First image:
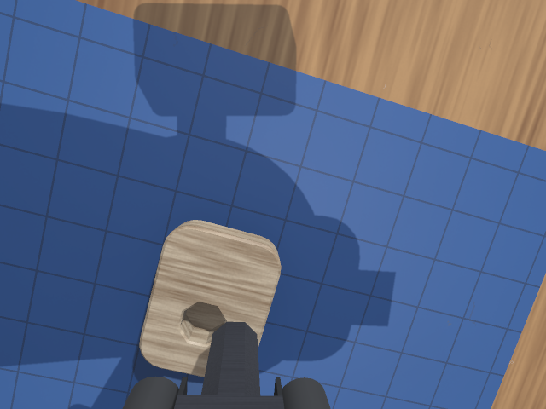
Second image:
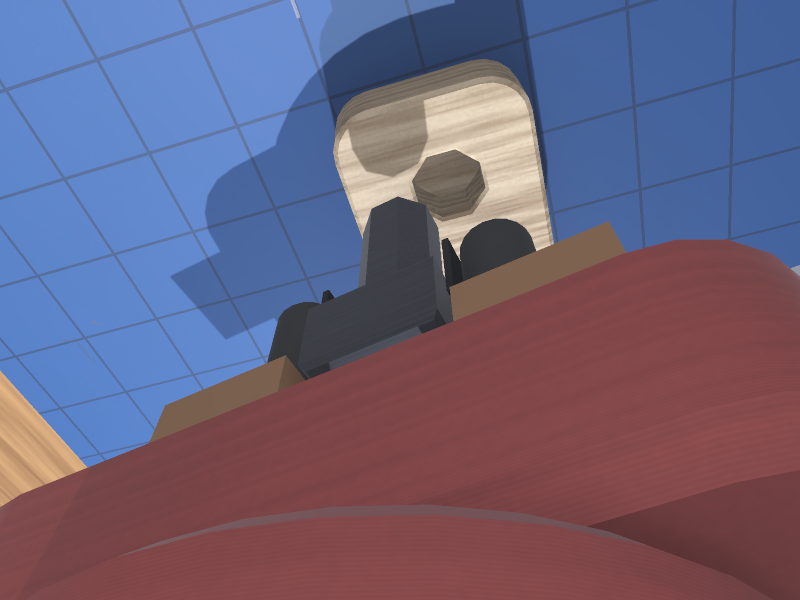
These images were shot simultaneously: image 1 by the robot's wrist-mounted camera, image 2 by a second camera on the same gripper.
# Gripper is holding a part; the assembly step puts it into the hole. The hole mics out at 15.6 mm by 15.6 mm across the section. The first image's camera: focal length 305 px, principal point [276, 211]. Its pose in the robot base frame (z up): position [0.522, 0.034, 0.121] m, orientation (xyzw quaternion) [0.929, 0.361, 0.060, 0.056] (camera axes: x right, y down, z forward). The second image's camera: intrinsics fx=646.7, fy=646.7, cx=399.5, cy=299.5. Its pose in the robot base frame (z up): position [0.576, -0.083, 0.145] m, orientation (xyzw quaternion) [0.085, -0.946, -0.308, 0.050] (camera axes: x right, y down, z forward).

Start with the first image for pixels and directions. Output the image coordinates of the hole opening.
[202, 324]
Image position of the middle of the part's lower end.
[234, 341]
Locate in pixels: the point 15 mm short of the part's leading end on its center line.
[232, 372]
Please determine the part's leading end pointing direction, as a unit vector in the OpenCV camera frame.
[-0.09, -0.19, 0.98]
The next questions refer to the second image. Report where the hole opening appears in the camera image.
[449, 185]
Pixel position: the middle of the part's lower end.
[400, 230]
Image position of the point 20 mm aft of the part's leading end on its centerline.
[400, 281]
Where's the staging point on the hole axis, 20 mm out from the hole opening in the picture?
[459, 230]
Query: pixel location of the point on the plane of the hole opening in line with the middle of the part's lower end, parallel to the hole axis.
[398, 208]
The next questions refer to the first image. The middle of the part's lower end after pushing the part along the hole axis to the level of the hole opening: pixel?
[236, 326]
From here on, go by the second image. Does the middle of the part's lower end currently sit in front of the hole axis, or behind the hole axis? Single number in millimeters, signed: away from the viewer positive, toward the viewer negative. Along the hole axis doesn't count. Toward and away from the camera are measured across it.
3.6
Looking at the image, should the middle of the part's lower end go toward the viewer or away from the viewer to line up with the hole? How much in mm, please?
3.6 mm toward
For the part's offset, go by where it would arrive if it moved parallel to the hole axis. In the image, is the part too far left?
Yes
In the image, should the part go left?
No
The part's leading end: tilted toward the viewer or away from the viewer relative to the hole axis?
Away
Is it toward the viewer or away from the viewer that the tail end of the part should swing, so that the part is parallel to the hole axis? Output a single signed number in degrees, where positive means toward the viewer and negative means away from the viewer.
-2
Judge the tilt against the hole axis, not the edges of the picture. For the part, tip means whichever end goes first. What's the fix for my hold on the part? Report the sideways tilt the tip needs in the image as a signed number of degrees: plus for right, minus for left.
-2°
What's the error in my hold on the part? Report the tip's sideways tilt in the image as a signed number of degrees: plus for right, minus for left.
2°
